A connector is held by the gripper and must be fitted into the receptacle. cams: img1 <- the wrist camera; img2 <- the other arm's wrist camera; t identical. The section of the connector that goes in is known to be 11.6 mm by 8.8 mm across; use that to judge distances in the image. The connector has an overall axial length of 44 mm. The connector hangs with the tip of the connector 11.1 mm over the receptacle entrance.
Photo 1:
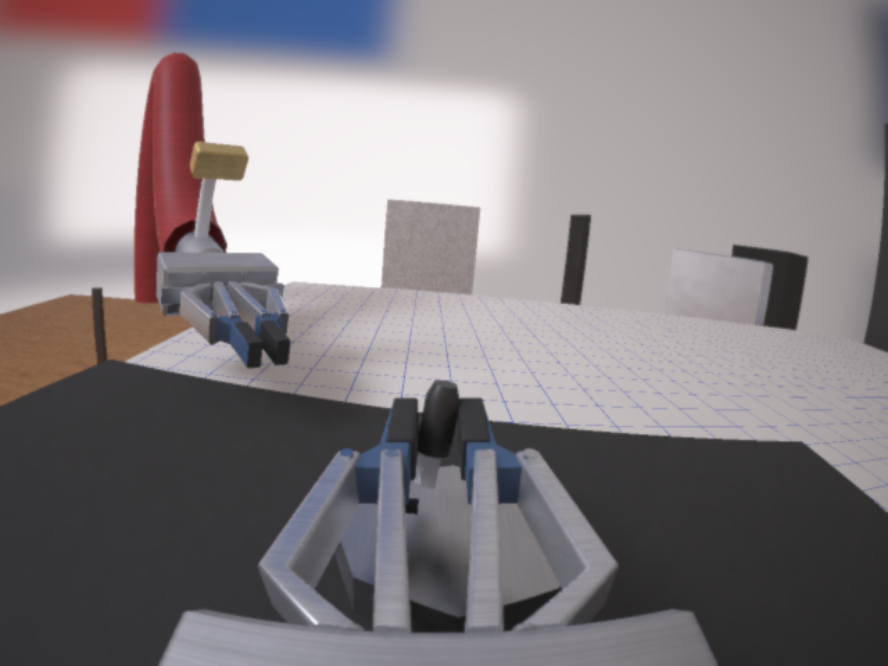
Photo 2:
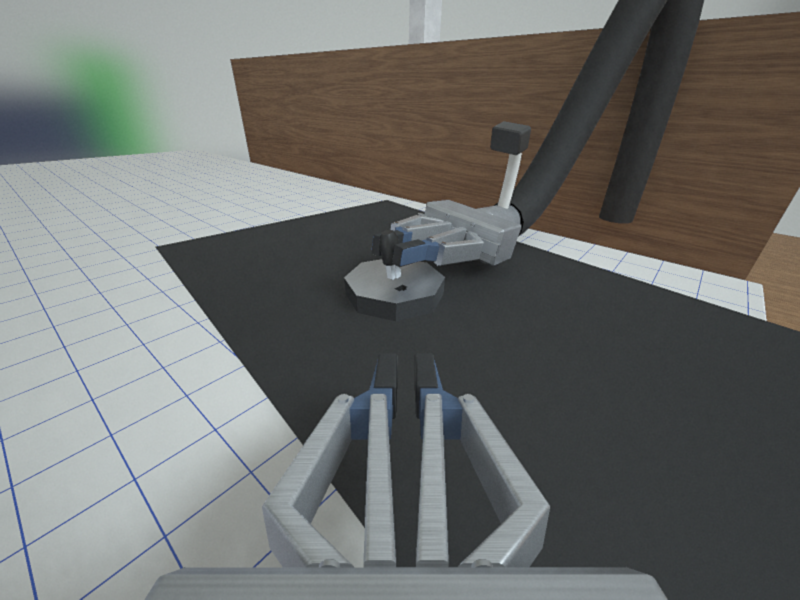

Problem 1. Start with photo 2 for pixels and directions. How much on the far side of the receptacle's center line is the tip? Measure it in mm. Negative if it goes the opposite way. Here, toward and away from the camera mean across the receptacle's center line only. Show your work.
Photo 2: tip at (394, 276), receptacle at (401, 287)
Photo 1: tip at (426, 482), receptacle at (409, 505)
Let g be the gap along the axis, d the offset away from photo 2's camera, and s the offset to the right in photo 2
s ≈ -6.4 mm
In photo 2 it looks 10.8 mm out along the axis: 0.88 g + 0.48 d + 0.01 s = 10.8
In photo 1 it looks 10.5 mm out along the axis: 0.82 g - 0.43 d - 0.38 s = 10.5
Solving: g = 11.1 mm, d = 2.3 mm
Answer: 2.3
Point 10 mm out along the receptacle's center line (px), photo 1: (411, 486)
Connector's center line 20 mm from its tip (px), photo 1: (435, 439)
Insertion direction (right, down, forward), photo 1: [-0.09, 0.97, 0.22]
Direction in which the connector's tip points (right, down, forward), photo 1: [-0.18, 0.98, 0.11]
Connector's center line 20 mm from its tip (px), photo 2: (391, 257)
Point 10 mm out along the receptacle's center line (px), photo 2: (401, 278)
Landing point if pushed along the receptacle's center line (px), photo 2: (394, 286)
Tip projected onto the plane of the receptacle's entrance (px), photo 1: (424, 503)
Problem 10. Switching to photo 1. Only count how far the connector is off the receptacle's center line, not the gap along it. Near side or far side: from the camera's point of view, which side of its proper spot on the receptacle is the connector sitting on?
Far side
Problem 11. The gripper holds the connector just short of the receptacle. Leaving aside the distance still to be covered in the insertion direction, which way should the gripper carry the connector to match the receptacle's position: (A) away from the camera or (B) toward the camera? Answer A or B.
B
